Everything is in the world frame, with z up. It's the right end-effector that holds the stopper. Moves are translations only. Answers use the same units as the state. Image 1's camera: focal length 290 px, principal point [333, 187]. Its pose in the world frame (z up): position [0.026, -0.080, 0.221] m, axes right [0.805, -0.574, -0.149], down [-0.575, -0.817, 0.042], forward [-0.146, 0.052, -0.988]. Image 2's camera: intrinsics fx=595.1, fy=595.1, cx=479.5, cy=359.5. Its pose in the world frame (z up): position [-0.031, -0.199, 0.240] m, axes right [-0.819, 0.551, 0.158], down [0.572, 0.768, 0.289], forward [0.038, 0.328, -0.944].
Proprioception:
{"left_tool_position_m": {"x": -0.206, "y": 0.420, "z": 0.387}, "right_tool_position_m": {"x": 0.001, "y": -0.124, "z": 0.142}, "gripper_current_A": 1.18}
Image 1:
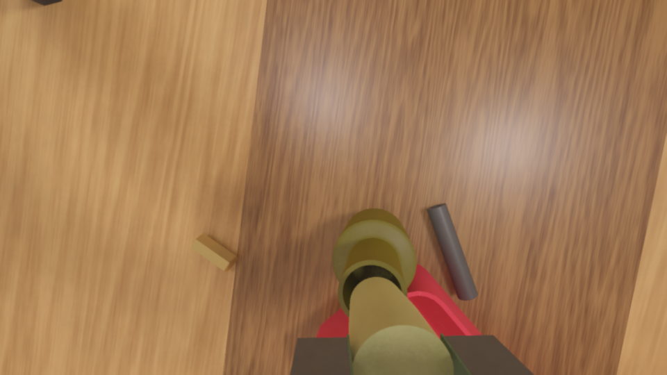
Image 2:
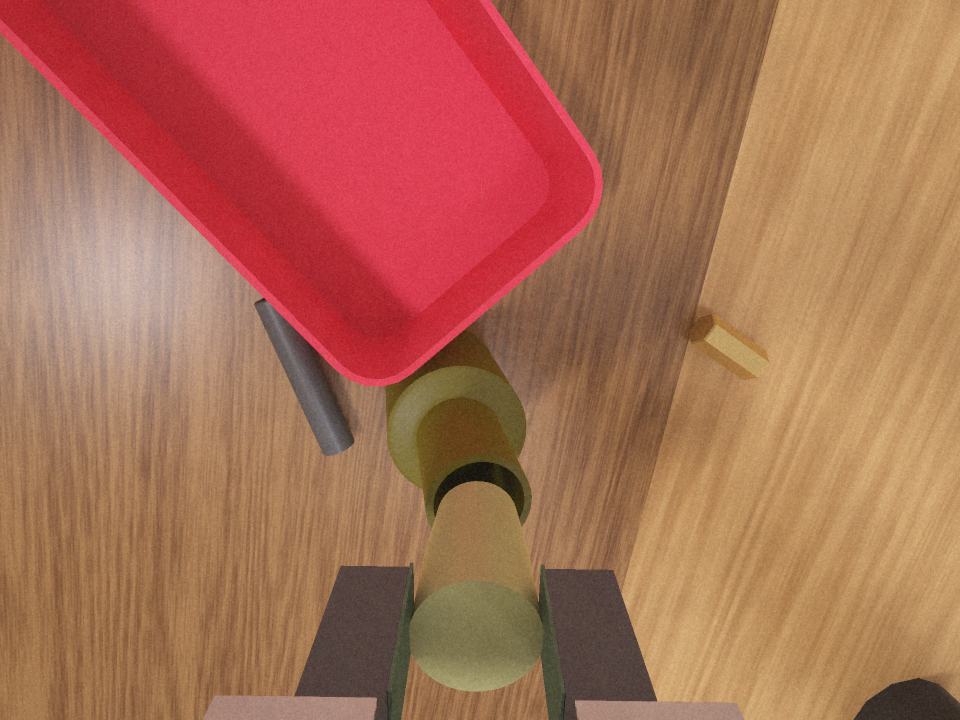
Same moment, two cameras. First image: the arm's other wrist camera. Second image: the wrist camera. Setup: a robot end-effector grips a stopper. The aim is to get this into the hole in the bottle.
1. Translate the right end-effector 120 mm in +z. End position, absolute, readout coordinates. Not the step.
{"x": 0.001, "y": -0.124, "z": 0.262}

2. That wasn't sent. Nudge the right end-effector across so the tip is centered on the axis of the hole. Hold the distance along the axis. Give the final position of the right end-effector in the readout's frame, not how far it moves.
{"x": 0.000, "y": -0.123, "z": 0.142}
